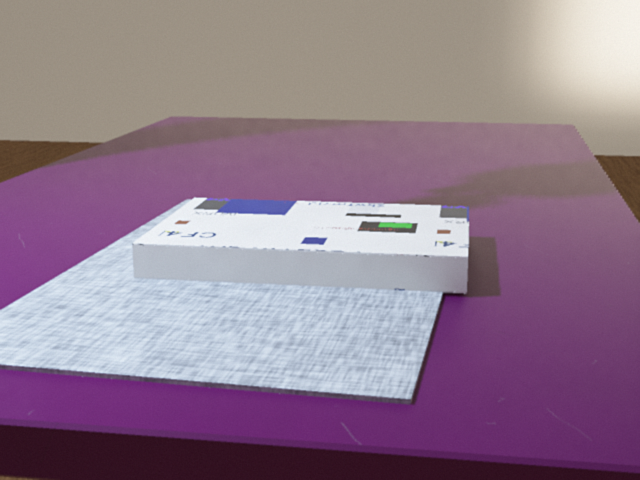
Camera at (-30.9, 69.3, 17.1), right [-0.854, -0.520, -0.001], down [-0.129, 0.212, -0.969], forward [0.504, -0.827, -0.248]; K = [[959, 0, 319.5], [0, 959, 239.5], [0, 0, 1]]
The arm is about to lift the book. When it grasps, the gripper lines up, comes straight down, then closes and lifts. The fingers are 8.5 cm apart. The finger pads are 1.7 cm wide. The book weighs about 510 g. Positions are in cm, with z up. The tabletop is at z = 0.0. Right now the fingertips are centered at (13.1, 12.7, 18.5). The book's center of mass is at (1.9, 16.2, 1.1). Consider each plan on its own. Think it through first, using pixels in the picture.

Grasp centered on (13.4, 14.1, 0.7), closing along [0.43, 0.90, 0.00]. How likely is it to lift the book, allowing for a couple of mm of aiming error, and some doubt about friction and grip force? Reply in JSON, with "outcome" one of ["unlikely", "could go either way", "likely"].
Open fingertips: (145, 226) and (247, 212)
Their height above the table: 0.7 cm
Way in: clear.
The fingers overlap it by 1.5 cm from their tips.
They meet a corner or a slope.
That's too steep for friction to hold.
Answer: {"outcome": "unlikely"}

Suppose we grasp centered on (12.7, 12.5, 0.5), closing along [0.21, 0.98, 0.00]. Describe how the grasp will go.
Open fingertips: (174, 227) and (259, 209)
Their height above the table: 0.5 cm
Way in: clear.
The fingers overlap it by 1.7 cm from their tips.
They meet a corner or a slope.
That's too steep for friction to hold.
Answer: It slips out as the fingers close.
